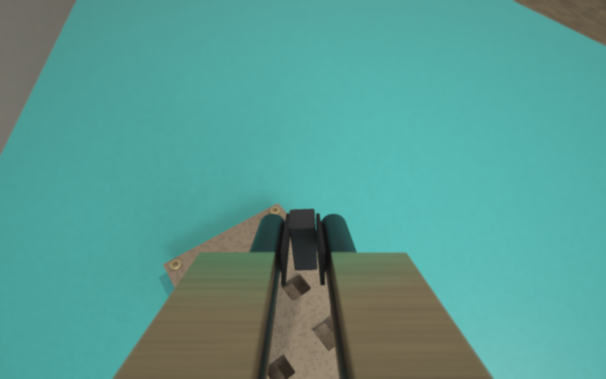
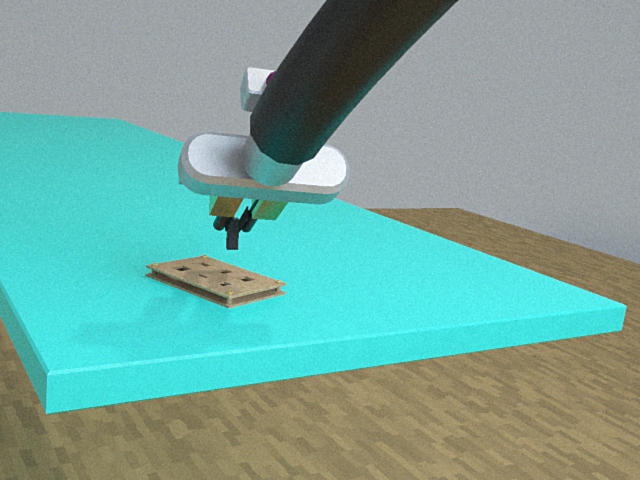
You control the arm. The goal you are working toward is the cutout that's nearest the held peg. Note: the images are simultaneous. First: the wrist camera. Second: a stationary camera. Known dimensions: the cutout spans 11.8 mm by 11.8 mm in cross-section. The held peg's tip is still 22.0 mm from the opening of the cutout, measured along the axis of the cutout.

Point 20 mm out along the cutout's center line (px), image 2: x=226, y=250
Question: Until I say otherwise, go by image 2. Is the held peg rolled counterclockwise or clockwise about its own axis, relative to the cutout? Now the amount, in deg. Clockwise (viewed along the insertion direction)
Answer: 36° clockwise
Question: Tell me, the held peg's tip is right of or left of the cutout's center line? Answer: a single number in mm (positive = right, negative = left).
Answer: 5.4
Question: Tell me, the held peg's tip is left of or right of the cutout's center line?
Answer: Right
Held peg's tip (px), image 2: x=232, y=248
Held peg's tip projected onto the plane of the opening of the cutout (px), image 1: x=306, y=285
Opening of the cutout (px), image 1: x=295, y=286
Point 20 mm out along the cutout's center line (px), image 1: x=293, y=264
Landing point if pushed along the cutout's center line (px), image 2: x=230, y=271
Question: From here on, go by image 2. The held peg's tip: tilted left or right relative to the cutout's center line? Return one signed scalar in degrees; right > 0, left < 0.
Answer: 2
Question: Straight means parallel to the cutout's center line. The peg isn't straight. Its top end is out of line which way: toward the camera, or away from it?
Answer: away
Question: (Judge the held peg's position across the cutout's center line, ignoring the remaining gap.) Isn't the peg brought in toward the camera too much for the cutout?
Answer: No
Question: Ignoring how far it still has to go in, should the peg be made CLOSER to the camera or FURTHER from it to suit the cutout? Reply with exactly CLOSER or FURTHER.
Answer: CLOSER
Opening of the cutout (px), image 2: x=224, y=271
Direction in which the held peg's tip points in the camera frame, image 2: [-0.06, 0.98, 0.19]
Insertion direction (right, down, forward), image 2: [-0.11, 0.97, 0.22]
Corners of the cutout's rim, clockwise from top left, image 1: x=279, y=283, x=298, y=271, x=312, y=288, x=292, y=301
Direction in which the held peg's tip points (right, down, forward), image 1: [0.06, 0.72, 0.69]
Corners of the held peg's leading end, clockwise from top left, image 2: x=225, y=247, x=236, y=247, x=238, y=250, x=227, y=250
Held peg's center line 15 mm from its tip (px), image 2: x=232, y=233
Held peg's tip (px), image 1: x=305, y=260
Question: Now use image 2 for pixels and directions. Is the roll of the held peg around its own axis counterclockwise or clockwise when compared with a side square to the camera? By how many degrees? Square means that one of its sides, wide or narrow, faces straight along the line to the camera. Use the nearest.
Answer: Hard to tell from this view: probably between 3° counterclockwise and 45° counterclockwise. I'd look again from closer, or from another side.
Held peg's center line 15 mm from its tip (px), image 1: x=304, y=240
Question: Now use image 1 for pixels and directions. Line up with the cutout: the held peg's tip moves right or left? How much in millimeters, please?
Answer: 5.6 mm left
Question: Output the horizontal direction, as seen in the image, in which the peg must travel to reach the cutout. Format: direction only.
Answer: left
